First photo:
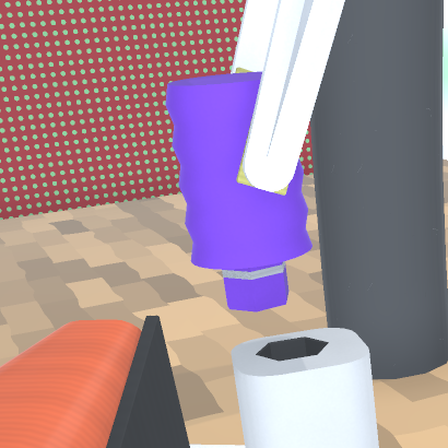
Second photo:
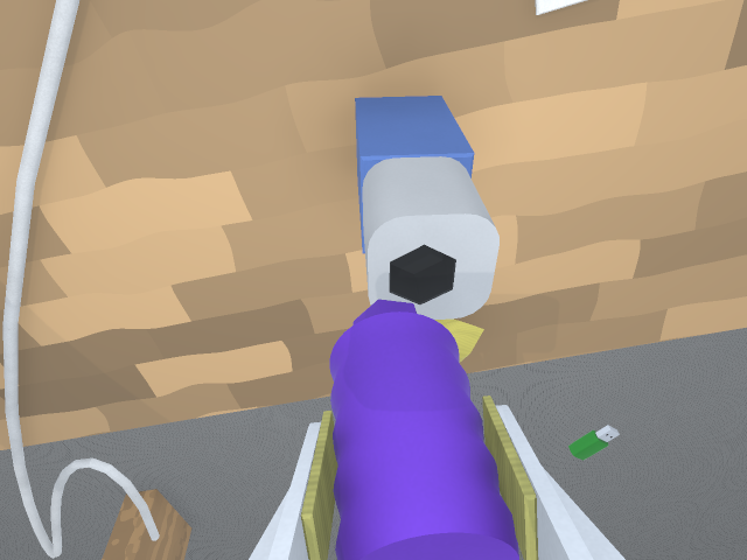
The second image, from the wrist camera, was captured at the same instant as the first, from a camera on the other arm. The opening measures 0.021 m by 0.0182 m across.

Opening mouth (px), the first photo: [292, 348]
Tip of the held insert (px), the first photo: [259, 301]
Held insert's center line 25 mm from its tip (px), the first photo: [247, 218]
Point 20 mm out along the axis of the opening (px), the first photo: [283, 282]
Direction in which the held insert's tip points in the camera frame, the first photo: [0.07, 0.92, 0.38]
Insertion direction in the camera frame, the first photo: [0.07, 0.94, 0.34]
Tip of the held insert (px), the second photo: [387, 323]
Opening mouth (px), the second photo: [422, 276]
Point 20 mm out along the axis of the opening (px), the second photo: [432, 322]
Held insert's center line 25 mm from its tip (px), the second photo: [400, 395]
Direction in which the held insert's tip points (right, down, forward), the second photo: [-0.10, -0.61, 0.79]
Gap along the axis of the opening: 12 mm
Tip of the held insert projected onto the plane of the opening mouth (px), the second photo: [384, 295]
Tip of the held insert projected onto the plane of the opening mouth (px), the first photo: [264, 341]
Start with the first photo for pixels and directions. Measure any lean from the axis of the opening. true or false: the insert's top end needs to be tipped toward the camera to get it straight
false
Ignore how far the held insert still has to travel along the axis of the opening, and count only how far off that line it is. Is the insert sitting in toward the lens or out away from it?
out
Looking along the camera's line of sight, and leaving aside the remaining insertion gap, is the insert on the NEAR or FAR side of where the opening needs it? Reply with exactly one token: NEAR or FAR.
FAR
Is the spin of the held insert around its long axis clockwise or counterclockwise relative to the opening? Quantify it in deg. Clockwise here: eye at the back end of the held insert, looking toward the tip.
16° counterclockwise
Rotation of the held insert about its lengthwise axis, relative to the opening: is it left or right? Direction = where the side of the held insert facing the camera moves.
Right
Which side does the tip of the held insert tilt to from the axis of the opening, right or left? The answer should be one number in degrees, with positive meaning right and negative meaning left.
0
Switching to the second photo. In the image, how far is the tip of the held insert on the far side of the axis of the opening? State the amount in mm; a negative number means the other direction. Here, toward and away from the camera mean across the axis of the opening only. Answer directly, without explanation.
+5
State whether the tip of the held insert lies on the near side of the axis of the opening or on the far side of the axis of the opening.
Far side
